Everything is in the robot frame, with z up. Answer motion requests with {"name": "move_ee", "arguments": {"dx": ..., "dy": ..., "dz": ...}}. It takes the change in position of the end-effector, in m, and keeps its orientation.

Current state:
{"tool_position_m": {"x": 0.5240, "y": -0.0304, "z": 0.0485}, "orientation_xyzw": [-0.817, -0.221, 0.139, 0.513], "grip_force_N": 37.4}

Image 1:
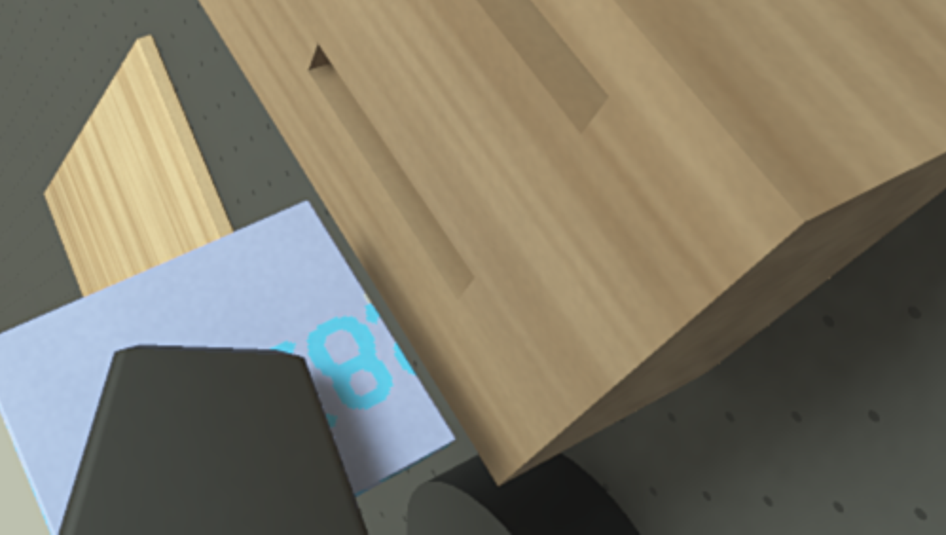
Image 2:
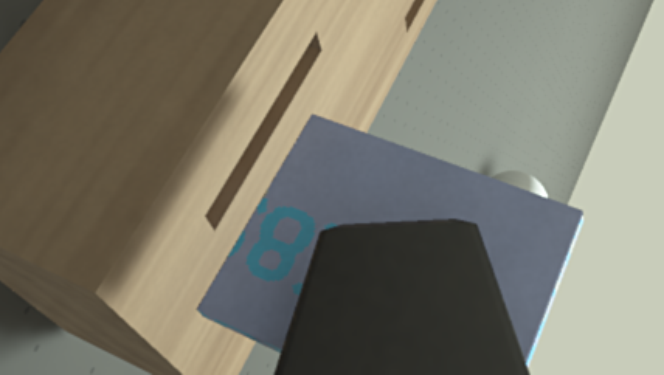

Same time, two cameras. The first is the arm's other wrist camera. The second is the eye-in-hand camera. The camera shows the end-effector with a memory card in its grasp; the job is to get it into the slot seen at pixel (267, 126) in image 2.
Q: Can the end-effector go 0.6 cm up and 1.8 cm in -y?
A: {"name": "move_ee", "arguments": {"dx": 0.0000, "dy": -0.0180, "dz": 0.0060}}
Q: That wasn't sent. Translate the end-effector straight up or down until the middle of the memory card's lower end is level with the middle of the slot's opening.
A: {"name": "move_ee", "arguments": {"dx": 0.0000, "dy": 0.0000, "dz": -0.0062}}
